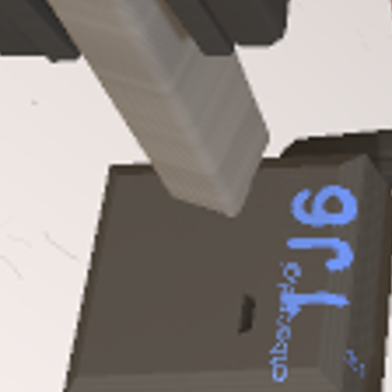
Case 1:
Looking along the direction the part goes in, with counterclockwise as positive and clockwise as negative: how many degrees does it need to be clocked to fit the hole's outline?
16.8°

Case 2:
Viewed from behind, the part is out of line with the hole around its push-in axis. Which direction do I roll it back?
Counterclockwise

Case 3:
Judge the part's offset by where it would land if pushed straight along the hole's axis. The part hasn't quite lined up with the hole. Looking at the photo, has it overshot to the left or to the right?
It has overshot to the right.

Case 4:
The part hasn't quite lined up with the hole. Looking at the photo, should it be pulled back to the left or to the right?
It should be pulled back to the left.

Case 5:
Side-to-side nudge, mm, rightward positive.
-2.8 mm

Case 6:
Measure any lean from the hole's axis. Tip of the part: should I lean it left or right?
Right.

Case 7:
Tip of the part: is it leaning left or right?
Left.

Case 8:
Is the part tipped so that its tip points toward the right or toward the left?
Its tip points toward the left.

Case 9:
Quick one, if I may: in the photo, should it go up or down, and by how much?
Down, 7.5 mm

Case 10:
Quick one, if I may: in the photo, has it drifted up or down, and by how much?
Up, 7.5 mm
